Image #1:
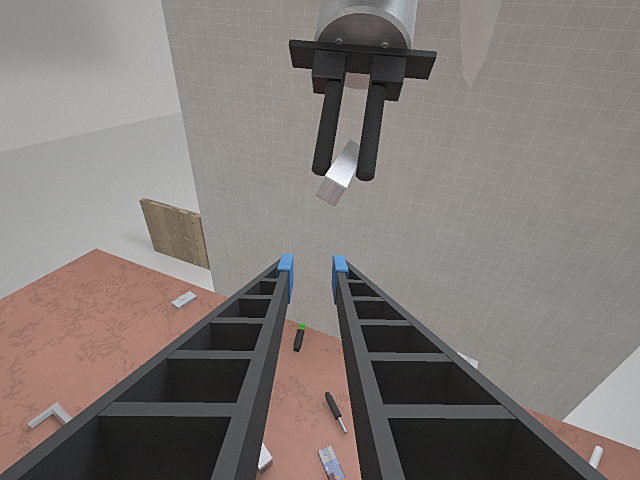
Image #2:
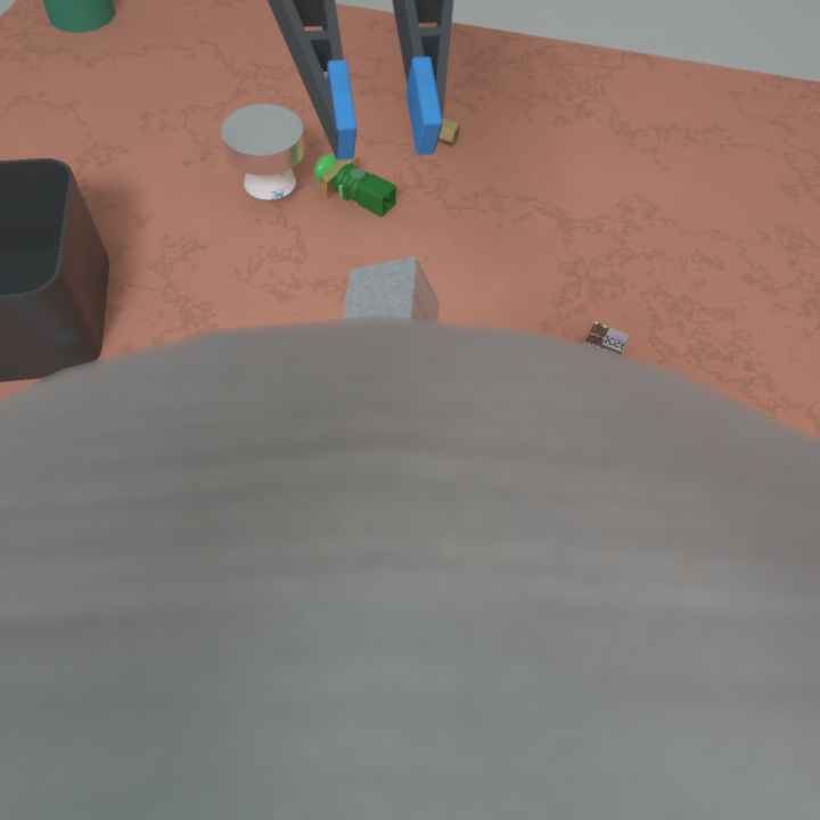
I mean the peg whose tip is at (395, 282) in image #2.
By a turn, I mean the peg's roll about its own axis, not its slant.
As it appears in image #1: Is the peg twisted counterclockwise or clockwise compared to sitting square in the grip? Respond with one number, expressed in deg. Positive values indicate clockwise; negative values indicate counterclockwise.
+22
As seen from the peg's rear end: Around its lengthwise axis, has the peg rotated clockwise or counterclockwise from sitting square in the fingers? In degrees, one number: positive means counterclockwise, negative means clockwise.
+22
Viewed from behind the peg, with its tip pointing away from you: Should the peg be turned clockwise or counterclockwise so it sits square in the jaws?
Clockwise
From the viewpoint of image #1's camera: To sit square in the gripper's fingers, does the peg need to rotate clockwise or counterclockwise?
Counterclockwise
